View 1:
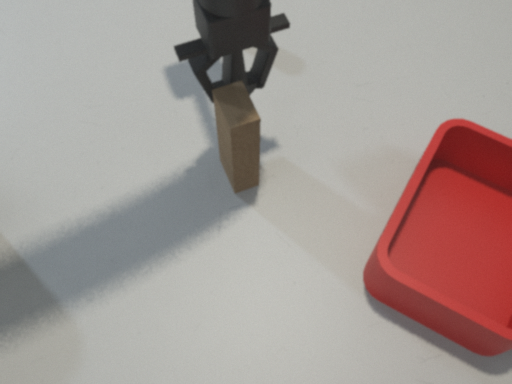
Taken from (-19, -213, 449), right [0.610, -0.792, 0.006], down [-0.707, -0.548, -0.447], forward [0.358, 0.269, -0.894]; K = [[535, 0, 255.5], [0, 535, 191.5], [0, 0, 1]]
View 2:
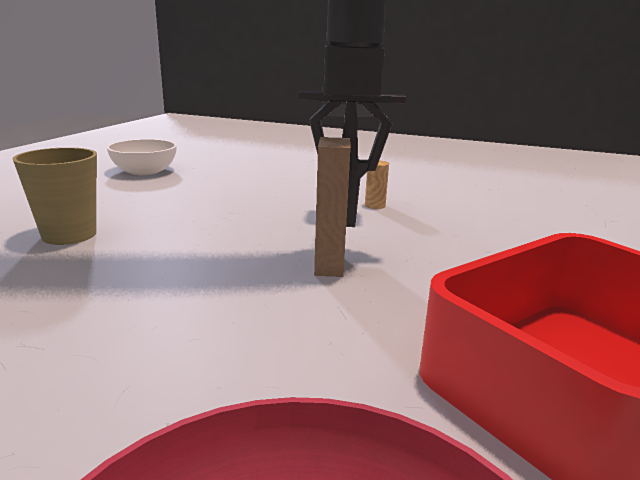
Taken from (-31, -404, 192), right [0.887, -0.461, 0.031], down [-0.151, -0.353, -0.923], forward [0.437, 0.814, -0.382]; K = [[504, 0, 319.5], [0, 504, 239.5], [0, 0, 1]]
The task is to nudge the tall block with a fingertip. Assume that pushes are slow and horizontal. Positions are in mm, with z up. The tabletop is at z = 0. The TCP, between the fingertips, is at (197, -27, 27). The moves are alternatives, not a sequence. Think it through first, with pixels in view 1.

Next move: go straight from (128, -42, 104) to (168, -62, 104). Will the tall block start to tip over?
Center of mass: (237, 141)
Path: (193, 135) to (246, 114)
The push is 104 mm up, and the edge of the base is 15 mm past the center of mass.
Tipping takes table friction over about 0.1, and most tables have more.
Answer: Yes

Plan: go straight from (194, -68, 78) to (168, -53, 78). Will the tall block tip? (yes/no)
Center of mass: (237, 141)
Path: (271, 115) to (237, 127)
The push is 78 mm up, and the edge of the base is 12 mm past the center of mass.
Tipping takes table friction over about 0.2, and most tables have more.
Answer: yes
